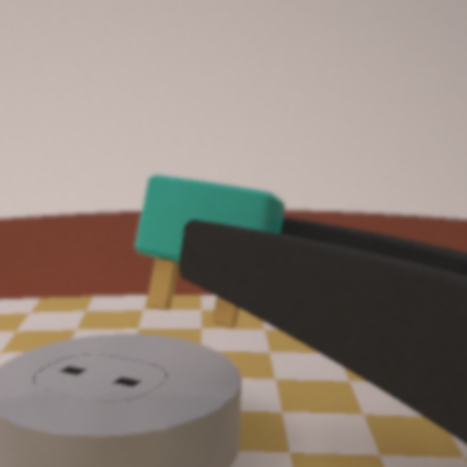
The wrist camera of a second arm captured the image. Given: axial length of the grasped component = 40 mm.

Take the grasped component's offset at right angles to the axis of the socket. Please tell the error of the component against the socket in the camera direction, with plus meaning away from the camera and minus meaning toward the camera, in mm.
-17 mm
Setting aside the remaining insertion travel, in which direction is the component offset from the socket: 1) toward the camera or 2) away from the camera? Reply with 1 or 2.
1
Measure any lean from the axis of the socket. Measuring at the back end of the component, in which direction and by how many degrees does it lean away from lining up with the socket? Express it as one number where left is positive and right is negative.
-15°
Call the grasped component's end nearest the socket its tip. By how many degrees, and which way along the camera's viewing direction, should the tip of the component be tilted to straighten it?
14° away from the camera
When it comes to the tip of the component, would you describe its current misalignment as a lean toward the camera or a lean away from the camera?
Toward
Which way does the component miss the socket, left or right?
right
